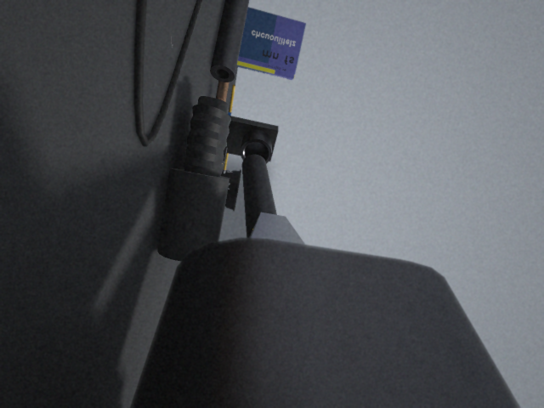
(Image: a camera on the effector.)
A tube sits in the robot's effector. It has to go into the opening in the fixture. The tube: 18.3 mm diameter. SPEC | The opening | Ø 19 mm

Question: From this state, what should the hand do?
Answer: Tilt the tube's tail end 6.7 degrees left and 3.0 degrees farther from the camera, pivoting on its tip. Move the tube 0.7 mm right. Then guide it straight in.
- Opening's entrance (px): [256, 153]
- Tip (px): [254, 165]
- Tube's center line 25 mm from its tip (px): [256, 183]
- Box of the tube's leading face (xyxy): [241, 154, 266, 175]
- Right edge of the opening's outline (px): [267, 154]
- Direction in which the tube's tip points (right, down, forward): [-0.12, -0.61, 0.78]
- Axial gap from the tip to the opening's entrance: 17.9 mm
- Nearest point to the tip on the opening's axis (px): [255, 165]
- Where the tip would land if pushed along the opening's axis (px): [255, 153]
